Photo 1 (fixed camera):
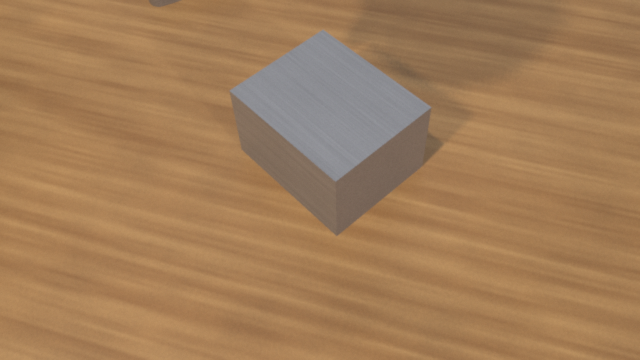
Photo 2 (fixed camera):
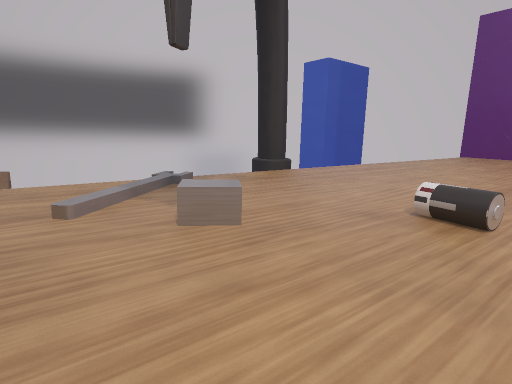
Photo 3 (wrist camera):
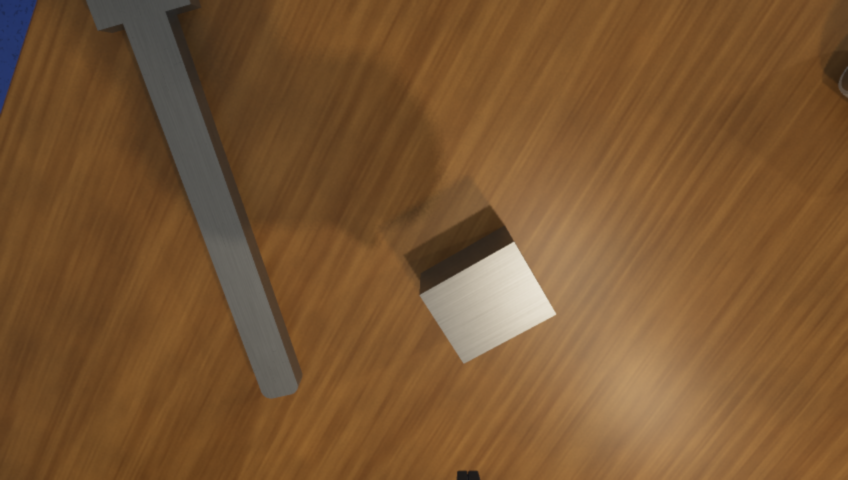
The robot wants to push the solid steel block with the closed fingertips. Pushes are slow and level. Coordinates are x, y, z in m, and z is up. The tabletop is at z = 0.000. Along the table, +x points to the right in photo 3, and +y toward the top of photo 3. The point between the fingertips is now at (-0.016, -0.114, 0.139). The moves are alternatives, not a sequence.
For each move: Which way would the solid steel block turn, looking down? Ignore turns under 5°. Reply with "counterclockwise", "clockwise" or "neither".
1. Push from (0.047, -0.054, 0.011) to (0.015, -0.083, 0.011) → neither
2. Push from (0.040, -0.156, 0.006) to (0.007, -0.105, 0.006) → neither
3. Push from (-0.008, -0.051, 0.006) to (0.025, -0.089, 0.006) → clockwise
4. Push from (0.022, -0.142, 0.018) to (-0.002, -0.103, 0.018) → clockwise
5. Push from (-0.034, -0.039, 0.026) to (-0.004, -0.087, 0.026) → neither
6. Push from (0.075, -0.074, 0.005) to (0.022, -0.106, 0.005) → clockwise
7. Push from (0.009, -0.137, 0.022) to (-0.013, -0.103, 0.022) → clockwise
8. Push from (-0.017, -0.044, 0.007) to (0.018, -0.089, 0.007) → clockwise
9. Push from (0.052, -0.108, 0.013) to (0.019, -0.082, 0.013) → counterclockwise
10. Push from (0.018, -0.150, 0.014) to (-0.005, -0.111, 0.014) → clockwise
